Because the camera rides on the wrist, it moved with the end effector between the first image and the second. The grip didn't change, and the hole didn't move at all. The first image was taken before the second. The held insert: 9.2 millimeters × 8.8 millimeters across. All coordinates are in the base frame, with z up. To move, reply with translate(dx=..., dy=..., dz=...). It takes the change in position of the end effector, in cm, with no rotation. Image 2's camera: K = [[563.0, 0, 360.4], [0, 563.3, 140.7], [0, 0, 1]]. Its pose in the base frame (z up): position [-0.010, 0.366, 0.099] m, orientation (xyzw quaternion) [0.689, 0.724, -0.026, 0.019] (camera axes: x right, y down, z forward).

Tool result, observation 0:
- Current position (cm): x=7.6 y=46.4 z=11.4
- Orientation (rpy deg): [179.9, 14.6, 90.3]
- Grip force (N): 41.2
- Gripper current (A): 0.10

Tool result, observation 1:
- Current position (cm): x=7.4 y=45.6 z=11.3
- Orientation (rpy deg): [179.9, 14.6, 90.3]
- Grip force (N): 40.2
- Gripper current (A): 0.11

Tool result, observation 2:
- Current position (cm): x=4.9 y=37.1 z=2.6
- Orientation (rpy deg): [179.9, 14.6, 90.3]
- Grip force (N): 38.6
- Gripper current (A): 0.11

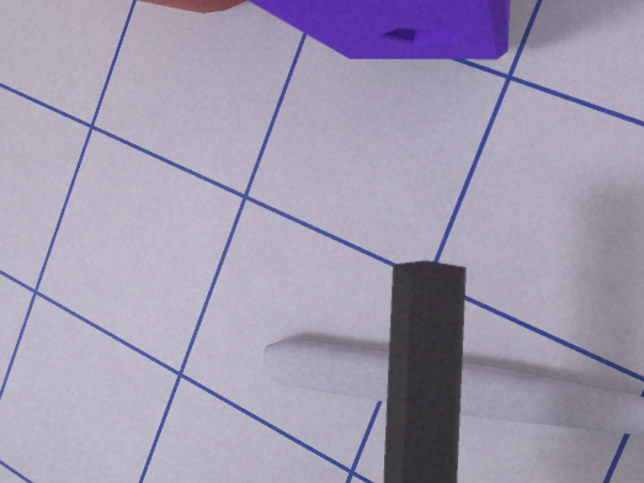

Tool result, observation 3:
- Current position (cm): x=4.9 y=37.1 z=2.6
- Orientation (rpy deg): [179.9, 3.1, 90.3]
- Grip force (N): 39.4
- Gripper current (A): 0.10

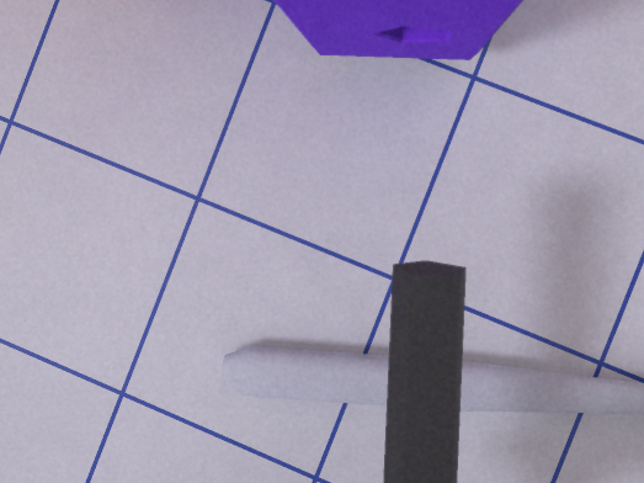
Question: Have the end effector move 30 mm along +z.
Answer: translate(dx=0.0, dy=0.0, dz=3.0)
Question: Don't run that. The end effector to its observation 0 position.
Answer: translate(dx=2.7, dy=9.3, dz=8.8)
